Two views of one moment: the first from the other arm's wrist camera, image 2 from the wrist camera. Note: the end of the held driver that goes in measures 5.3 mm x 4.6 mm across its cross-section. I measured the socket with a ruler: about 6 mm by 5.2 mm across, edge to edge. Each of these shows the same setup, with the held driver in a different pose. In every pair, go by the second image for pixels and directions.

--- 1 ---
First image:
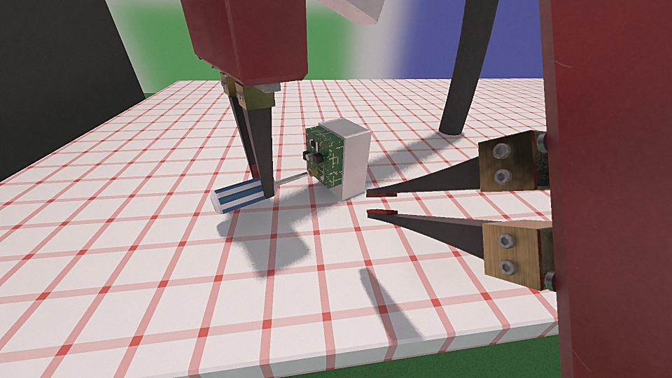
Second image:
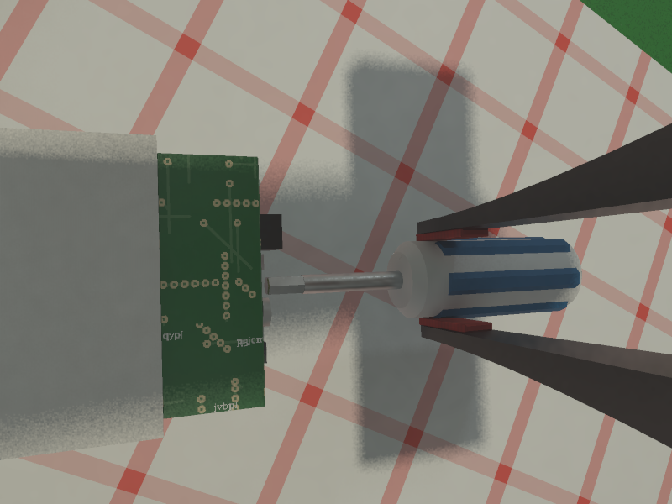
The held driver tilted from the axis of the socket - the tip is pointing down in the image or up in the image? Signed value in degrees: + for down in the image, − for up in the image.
0

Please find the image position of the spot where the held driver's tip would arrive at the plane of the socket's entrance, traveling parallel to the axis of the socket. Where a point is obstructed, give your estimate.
(250, 286)

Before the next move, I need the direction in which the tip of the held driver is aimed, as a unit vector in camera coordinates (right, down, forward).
[-0.93, 0.02, -0.36]

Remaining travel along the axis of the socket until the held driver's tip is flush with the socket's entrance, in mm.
4 mm

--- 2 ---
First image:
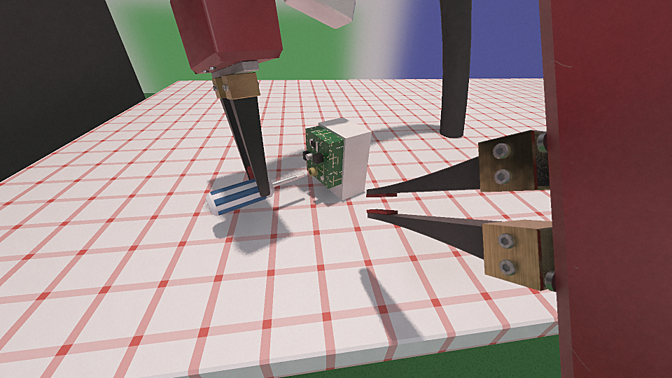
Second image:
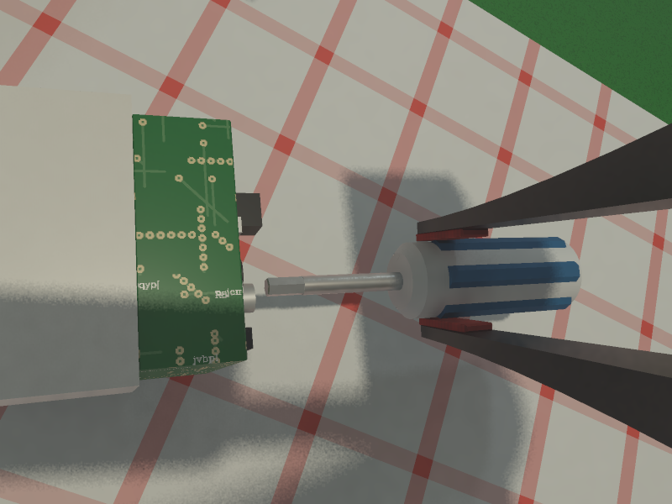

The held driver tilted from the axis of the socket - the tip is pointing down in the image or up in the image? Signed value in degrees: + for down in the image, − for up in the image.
0

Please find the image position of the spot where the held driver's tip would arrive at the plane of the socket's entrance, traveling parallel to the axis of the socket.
(236, 288)

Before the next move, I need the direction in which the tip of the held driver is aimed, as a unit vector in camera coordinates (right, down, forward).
[-0.93, 0.02, -0.36]

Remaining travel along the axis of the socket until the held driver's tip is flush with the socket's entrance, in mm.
8 mm

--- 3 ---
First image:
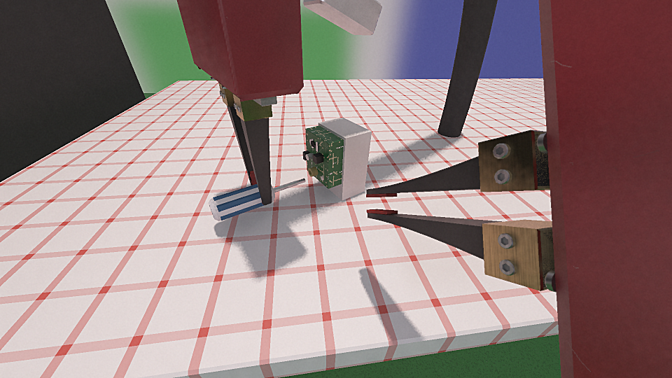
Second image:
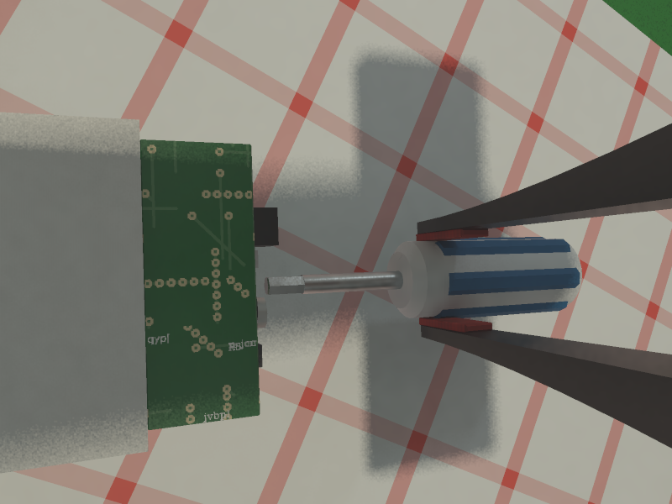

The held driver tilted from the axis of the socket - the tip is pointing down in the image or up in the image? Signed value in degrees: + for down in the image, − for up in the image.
0

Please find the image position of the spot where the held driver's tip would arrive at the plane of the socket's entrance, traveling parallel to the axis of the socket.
(239, 287)

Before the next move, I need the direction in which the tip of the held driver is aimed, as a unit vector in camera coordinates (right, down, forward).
[-0.93, 0.02, -0.36]

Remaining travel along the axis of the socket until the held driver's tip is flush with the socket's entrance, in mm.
7 mm

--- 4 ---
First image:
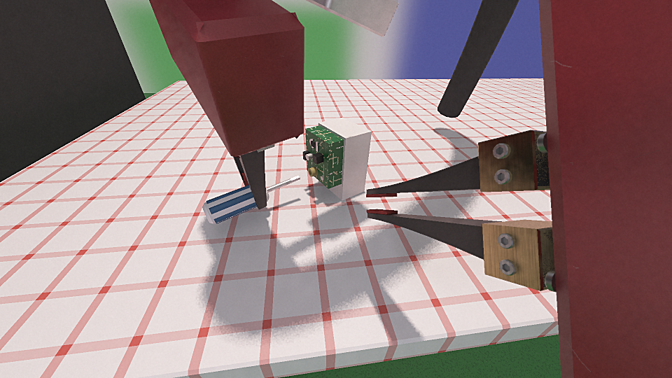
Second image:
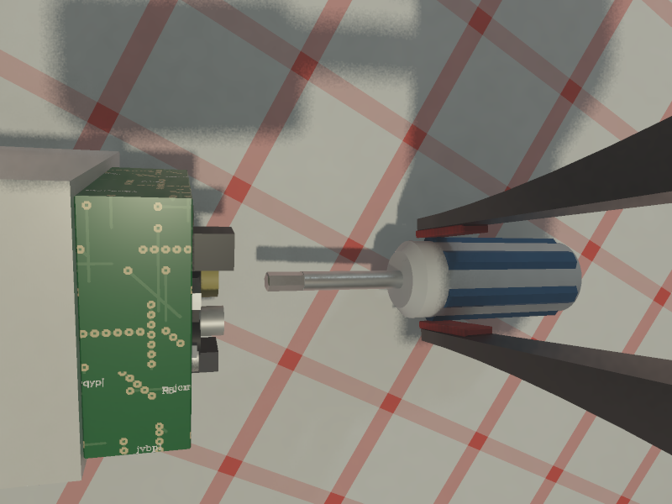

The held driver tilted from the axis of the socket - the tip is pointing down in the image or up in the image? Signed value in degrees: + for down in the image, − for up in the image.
0

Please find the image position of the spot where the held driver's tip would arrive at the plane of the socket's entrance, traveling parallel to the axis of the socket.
(216, 282)

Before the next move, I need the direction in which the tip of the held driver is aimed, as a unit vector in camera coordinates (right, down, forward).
[-0.93, -0.01, -0.36]

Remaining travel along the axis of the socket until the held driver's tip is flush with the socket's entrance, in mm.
13 mm
